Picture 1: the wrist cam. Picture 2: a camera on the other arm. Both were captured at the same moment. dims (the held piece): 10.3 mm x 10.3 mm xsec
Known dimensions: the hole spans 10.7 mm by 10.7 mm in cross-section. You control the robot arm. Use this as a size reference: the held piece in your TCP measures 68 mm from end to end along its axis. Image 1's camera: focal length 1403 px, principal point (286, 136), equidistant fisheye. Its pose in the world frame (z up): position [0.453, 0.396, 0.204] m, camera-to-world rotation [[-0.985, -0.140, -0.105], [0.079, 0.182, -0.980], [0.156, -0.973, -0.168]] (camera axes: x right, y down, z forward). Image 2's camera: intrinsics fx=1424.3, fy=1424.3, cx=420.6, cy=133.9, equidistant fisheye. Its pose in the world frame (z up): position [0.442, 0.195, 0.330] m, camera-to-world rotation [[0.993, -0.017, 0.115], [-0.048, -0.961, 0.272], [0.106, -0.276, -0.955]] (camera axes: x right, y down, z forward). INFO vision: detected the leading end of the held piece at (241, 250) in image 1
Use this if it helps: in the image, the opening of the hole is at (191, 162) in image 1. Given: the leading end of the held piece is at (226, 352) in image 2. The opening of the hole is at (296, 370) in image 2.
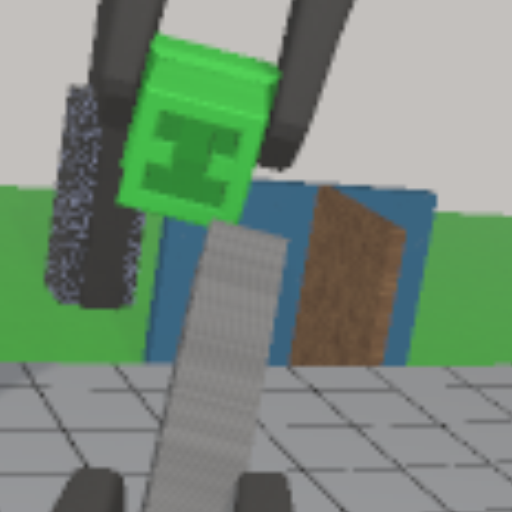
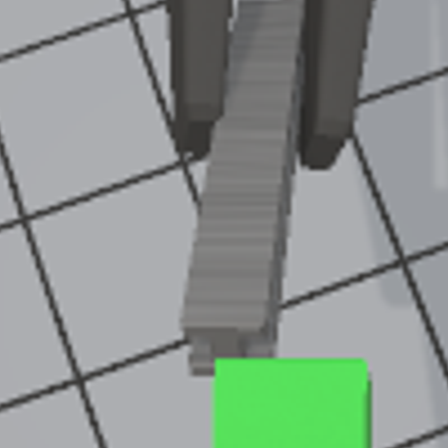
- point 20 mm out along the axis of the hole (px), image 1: (182, 203)
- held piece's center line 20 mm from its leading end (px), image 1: (217, 368)
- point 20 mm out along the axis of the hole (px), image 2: (300, 203)
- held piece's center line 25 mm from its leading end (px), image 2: (246, 211)
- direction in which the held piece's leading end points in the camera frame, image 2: [-0.01, 0.65, -0.76]
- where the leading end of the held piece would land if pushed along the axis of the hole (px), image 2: (226, 382)
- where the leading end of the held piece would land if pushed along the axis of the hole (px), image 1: (242, 242)
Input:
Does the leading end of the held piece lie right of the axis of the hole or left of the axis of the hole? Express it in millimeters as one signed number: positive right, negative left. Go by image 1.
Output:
8.0
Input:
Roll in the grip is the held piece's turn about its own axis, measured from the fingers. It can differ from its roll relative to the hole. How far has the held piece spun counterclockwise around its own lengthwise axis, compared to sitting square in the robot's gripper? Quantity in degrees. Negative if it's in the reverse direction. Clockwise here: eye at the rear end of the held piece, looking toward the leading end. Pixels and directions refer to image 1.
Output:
-15.1
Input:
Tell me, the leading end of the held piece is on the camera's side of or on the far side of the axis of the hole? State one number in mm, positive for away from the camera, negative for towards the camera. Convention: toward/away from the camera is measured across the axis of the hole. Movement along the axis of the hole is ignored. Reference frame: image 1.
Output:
10.2
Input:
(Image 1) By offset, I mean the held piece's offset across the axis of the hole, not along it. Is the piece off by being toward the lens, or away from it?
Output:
Away from the lens, 10.2 mm.
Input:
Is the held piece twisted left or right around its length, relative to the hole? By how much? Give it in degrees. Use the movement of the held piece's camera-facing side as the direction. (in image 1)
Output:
1.1 deg right
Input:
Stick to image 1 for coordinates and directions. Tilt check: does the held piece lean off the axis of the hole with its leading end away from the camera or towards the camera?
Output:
towards
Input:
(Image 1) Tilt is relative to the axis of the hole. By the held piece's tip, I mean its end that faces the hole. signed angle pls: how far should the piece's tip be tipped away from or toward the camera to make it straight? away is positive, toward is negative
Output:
+30.0°
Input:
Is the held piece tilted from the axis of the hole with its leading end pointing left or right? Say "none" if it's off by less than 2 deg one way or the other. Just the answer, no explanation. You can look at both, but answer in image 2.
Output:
left
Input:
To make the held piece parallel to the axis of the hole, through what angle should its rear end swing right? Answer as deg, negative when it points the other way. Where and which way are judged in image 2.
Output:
-3.7
